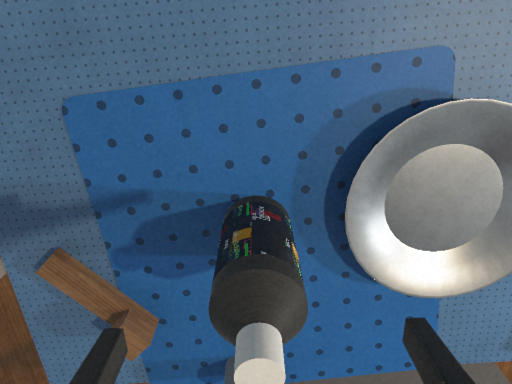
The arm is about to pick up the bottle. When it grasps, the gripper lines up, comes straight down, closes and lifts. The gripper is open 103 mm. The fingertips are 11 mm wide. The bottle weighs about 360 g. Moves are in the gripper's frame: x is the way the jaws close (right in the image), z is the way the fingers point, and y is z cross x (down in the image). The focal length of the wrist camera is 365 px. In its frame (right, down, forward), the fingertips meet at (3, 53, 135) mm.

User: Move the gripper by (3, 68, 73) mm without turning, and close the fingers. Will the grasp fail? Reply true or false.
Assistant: false

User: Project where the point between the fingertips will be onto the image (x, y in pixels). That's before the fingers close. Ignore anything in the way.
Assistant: (268, 333)
